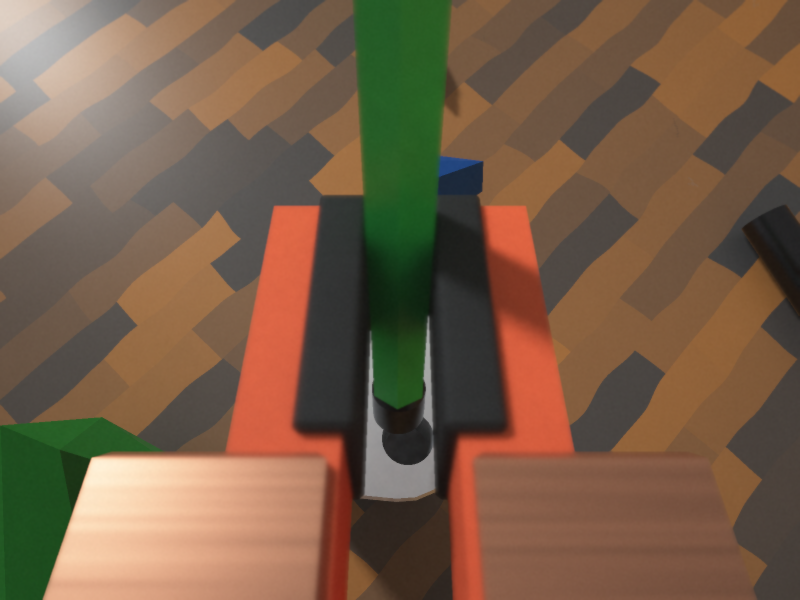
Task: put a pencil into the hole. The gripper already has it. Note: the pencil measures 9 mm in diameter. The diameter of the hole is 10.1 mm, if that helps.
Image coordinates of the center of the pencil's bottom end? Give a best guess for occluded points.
x=398, y=413
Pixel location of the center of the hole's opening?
x=407, y=438
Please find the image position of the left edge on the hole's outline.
x=381, y=438
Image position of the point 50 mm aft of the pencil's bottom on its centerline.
x=400, y=199
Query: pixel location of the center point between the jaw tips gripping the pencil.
x=399, y=244
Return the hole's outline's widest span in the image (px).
53 px
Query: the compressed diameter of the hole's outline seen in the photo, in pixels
52 px
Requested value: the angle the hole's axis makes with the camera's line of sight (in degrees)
6°
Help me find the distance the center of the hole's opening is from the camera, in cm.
11.8 cm
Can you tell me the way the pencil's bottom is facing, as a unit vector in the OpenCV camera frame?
[-0.01, 0.63, 0.78]
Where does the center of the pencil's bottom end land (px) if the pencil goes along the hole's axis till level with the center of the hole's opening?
x=398, y=421
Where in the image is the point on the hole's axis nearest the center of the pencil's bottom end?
x=409, y=431
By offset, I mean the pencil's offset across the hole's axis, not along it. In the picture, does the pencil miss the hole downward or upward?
It misses upward in the picture.
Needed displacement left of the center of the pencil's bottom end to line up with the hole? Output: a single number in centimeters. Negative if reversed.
-0.2
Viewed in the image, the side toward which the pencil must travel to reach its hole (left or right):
Right
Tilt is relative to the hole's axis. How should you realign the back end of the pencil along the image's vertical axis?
Tilt it down
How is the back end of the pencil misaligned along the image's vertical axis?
Tilted up
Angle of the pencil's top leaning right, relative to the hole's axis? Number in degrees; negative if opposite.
0
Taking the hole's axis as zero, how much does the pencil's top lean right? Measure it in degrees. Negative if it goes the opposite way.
0
